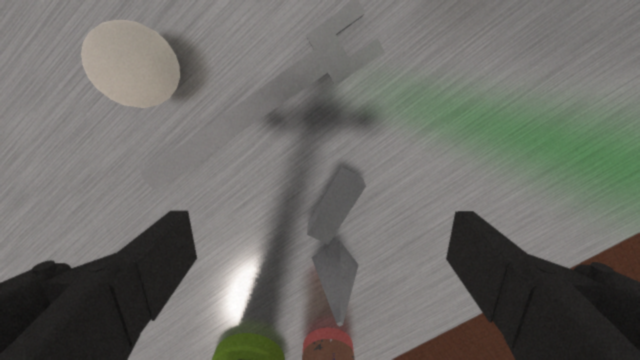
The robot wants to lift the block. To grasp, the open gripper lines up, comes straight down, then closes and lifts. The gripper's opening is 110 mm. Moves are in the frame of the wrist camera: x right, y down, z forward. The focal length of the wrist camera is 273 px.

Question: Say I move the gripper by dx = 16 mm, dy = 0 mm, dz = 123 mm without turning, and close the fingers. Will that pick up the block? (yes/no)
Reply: no

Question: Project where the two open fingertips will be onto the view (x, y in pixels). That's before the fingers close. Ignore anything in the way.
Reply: [276, 206] and [401, 206]

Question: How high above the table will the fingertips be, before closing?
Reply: 28 mm

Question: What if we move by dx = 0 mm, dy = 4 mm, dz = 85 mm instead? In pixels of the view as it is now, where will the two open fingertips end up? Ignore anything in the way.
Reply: [246, 217] and [395, 217]

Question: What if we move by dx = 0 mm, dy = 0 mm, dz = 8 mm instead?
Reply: [201, 231] and [441, 232]

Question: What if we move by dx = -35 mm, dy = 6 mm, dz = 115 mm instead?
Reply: [214, 215] and [343, 215]

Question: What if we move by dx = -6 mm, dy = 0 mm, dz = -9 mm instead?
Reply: [167, 239] and [445, 240]
